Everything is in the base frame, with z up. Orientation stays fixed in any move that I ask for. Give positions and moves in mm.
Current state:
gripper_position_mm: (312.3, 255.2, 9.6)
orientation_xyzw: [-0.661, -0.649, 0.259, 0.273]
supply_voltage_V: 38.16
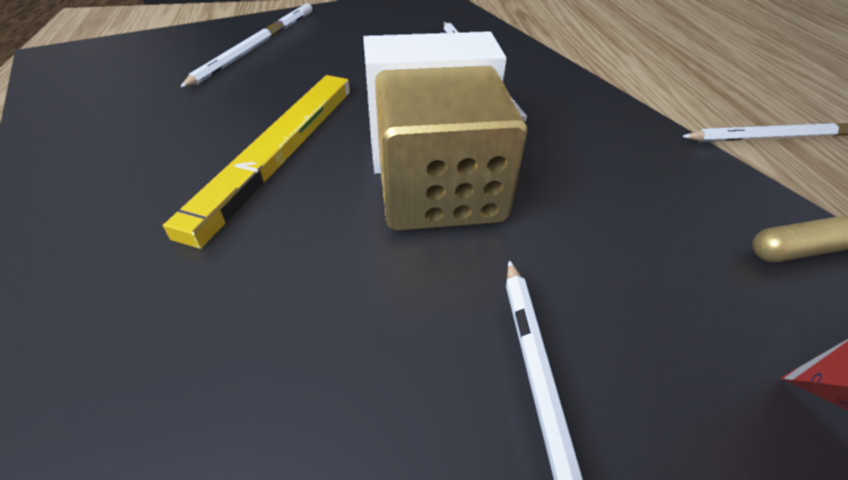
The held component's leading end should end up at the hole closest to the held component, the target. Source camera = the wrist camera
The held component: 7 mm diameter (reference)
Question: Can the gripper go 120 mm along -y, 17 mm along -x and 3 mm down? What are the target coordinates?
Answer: (295.3, 135.2, 6.6)
